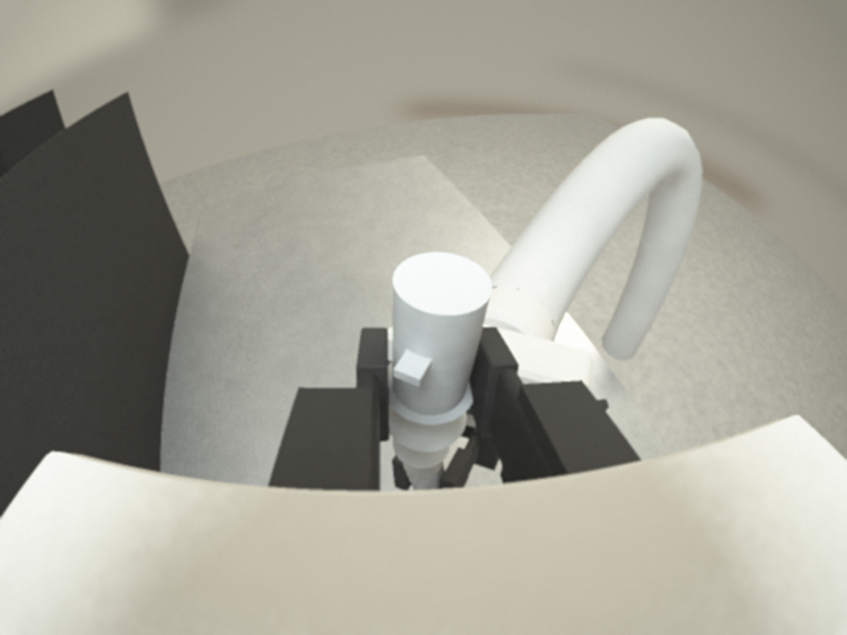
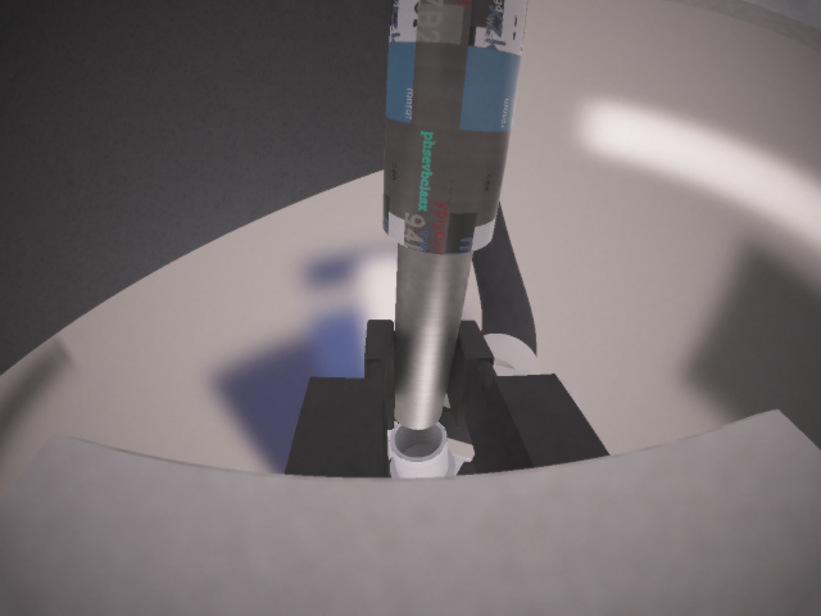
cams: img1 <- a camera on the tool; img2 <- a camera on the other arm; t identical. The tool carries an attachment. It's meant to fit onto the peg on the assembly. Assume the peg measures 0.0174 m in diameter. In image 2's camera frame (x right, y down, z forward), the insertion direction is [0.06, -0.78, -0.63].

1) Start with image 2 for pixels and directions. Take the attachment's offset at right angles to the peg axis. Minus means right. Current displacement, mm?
-1.9 mm

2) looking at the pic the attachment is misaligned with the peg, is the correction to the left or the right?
to the left

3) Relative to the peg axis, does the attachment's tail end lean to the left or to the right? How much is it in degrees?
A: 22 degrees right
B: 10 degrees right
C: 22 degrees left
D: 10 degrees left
B

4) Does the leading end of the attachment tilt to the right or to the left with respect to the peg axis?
Left

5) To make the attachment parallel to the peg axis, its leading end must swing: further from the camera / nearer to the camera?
Nearer
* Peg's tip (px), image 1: (422, 460)
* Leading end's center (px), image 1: (421, 442)
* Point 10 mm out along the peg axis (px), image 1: (419, 451)
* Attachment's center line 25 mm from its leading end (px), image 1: (425, 409)
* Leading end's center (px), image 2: (418, 437)
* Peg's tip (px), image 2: (416, 408)
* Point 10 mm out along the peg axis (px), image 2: (415, 423)
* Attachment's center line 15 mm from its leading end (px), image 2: (421, 457)
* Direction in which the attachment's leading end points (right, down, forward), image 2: [-0.10, -0.83, -0.56]
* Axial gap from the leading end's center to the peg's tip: 20.1 mm
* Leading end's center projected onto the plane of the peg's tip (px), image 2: (422, 408)
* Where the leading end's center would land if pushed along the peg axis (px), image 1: (426, 461)

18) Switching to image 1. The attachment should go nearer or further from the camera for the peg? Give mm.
Further, 1.1 mm.

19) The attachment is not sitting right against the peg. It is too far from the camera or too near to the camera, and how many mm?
Too near to the camera, by 1.1 mm.
